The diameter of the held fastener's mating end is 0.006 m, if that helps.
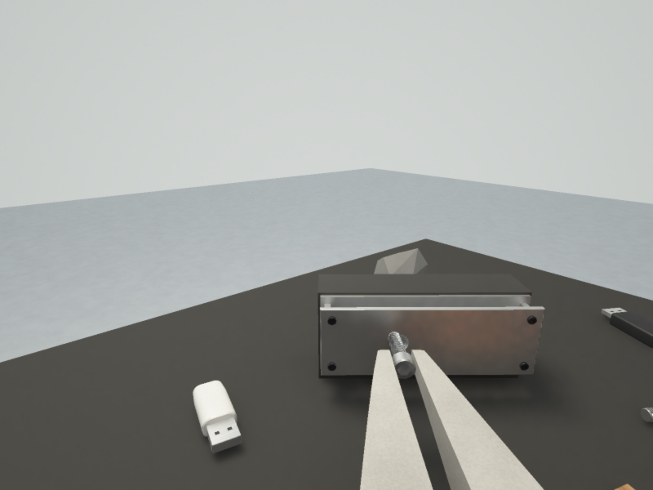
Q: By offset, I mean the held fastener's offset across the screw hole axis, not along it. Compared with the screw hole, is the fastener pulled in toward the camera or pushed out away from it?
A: Pulled in

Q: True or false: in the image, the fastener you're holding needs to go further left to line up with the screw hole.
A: False

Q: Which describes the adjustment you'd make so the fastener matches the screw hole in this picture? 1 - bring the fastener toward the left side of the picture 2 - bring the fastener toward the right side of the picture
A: 2
